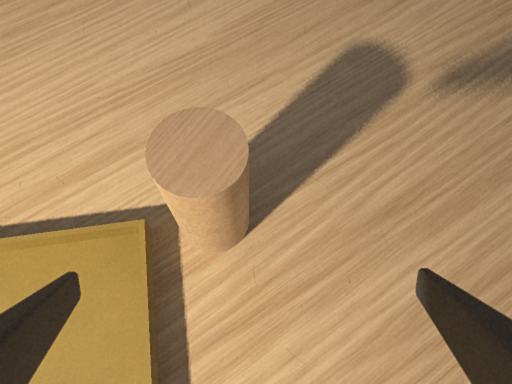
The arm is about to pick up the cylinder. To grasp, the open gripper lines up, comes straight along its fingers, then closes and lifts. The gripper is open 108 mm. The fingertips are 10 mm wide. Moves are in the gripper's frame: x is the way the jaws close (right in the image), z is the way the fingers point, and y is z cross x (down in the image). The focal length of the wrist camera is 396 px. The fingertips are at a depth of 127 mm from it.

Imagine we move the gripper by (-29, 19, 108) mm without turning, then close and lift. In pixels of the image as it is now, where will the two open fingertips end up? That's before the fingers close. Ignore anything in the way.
(109, 216) and (291, 215)

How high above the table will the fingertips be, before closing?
70 mm

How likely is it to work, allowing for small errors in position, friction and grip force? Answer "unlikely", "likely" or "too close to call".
unlikely

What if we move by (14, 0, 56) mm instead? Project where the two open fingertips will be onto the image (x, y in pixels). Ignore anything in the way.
(160, 219) and (397, 217)

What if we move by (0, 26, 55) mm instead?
(134, 271) and (363, 268)
